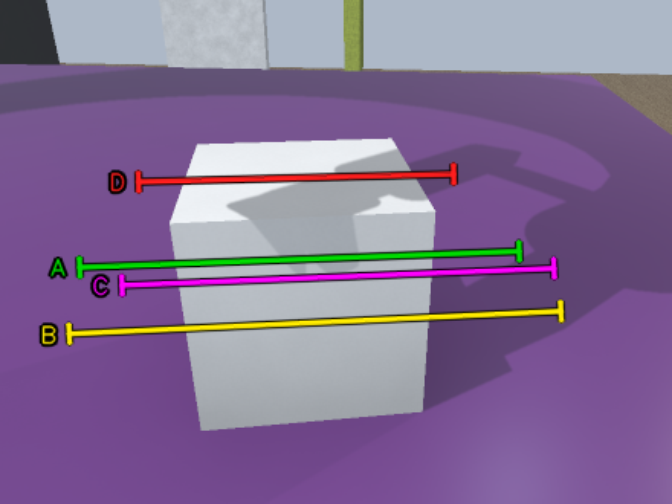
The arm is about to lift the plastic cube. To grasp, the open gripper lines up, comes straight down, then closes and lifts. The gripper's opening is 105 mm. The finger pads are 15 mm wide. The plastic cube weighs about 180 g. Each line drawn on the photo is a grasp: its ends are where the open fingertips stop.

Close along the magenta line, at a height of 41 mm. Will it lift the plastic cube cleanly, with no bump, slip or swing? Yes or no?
Yes
